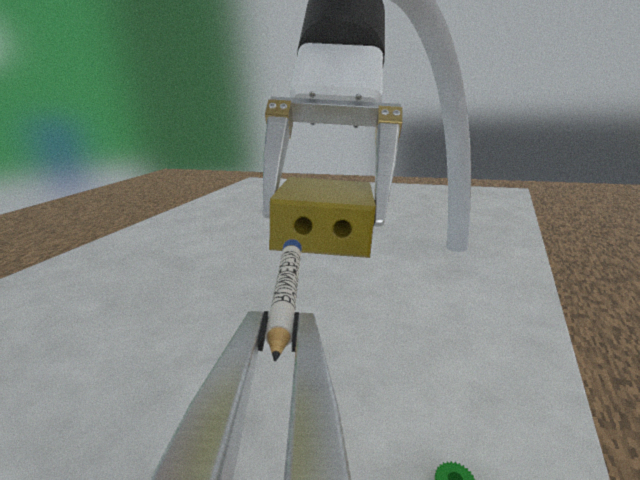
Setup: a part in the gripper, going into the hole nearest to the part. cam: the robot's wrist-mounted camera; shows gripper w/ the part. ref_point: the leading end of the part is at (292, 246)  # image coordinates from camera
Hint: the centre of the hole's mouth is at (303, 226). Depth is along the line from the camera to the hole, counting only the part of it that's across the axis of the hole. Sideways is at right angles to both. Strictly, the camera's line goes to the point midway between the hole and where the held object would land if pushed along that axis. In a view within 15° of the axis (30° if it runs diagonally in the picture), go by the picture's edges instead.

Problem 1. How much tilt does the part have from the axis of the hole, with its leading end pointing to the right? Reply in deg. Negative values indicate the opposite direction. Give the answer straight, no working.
-6
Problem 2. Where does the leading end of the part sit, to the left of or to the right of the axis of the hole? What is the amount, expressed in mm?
Left, 1.1 mm
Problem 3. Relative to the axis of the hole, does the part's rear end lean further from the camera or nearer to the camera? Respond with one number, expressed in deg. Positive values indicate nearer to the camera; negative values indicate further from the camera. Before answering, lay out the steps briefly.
If it were straight, the part would be seen about 22° from end-on
It's seen about 25° from end-on
Its rear end leans 25 - 22 = 3° further from the camera, so its leading end points nearer to the camera
So: -3
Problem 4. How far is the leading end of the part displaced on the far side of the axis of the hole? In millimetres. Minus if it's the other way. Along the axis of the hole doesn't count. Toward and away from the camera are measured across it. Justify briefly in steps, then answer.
Leading end at (292, 246), hole at (303, 226)
Gap along the axis ≈ 21.8 mm
Pushed straight in, it lands at (297, 234)
Its miss has a component of 9.2 px further from the camera
Scale that way ≈ 1.63 px/mm
Offset = 9.2 / 1.63 = 5.6 mm
So: 5.6
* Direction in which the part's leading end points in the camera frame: [0.00, -0.40, 0.92]
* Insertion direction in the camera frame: [0.08, -0.32, 0.94]
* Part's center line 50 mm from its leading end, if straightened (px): (275, 287)
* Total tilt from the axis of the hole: 6°
